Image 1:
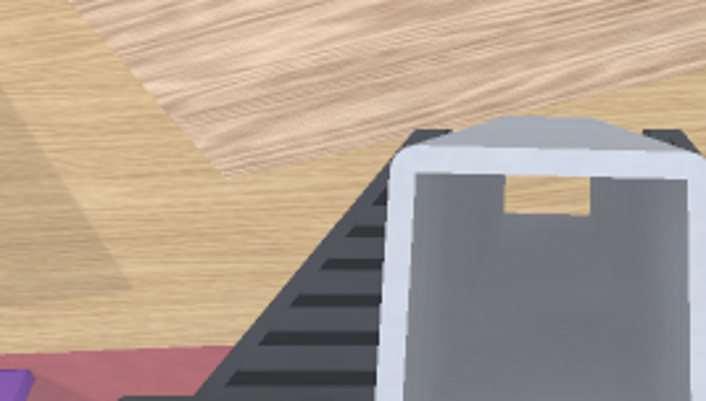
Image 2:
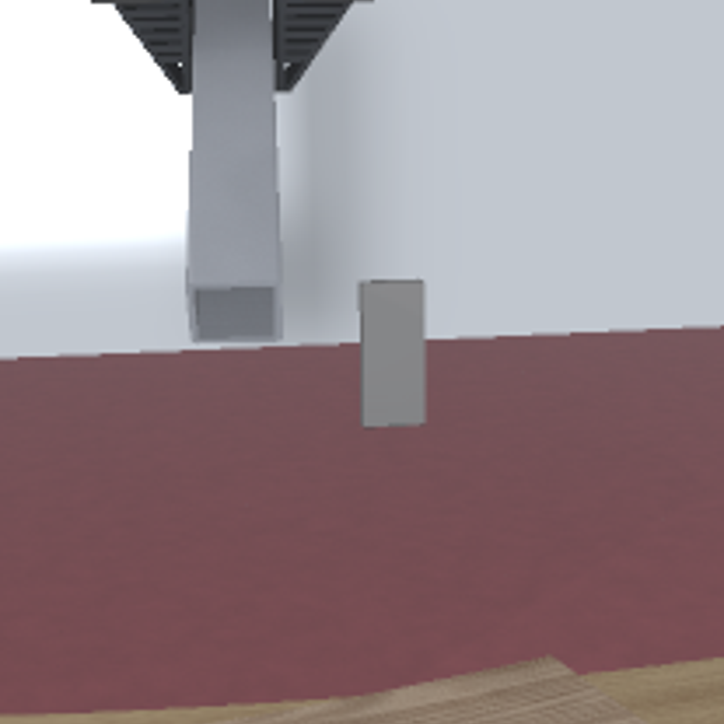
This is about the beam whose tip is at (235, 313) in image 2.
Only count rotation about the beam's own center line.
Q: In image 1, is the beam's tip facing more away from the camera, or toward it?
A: Away
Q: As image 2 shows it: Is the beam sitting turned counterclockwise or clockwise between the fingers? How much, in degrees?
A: 1° counterclockwise
